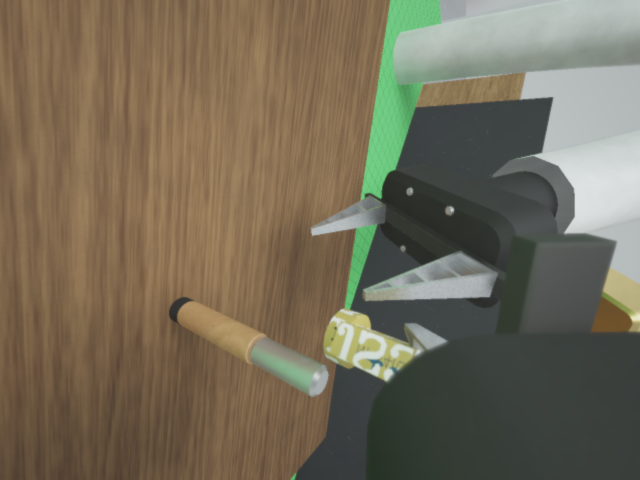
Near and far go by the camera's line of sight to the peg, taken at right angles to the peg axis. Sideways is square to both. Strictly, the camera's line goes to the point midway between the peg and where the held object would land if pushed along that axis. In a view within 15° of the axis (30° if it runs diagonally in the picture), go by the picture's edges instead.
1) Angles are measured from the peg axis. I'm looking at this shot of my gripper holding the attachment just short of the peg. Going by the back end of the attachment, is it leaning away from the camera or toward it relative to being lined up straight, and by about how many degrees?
Toward the camera, 6.3°

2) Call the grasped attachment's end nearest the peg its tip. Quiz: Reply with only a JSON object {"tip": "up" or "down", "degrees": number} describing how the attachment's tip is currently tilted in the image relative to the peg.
{"tip": "up", "degrees": 1.6}

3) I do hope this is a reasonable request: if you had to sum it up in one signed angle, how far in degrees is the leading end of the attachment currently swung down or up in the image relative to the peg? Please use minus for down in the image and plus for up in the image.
+1.6°

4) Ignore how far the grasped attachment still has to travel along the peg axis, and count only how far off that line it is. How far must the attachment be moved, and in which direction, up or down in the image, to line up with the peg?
23.0 mm down

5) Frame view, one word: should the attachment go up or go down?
down
